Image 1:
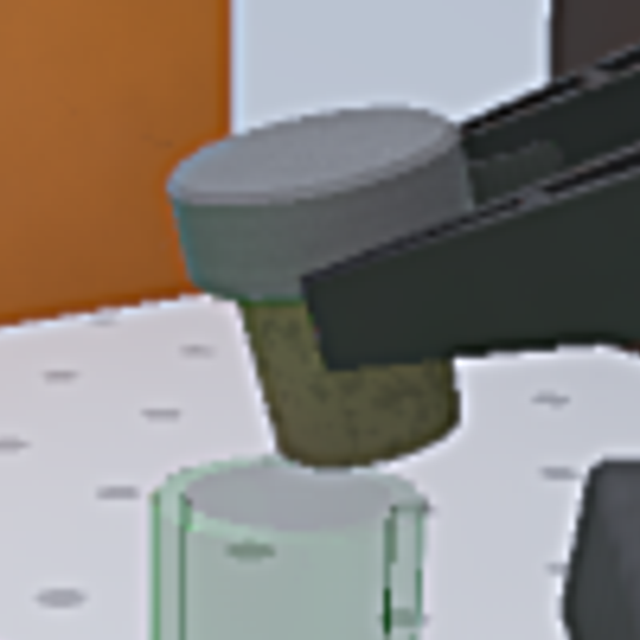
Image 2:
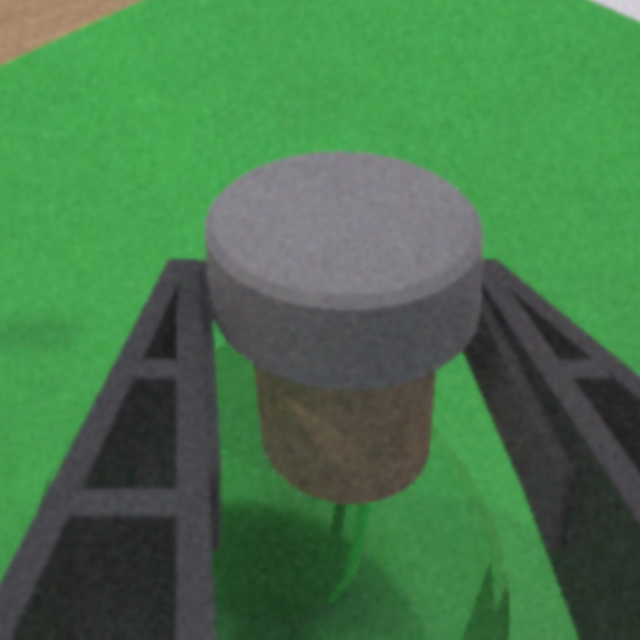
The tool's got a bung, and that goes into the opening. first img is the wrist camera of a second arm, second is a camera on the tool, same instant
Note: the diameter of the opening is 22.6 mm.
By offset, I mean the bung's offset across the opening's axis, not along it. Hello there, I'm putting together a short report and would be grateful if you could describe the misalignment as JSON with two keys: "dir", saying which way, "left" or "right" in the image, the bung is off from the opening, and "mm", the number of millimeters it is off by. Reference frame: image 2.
{"dir": "right", "mm": 9}

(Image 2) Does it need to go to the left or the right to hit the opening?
left

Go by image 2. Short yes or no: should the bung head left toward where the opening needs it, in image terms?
Yes

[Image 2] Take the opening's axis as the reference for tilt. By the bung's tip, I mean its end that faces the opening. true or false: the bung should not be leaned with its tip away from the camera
false

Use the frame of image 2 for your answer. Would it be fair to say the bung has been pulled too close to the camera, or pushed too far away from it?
pulled

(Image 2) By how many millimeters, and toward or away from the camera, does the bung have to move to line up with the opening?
8 mm away from the camera.

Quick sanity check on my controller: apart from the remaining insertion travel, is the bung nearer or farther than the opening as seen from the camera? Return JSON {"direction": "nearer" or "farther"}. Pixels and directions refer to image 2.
{"direction": "nearer"}

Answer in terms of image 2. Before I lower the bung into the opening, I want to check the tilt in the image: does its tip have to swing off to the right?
No
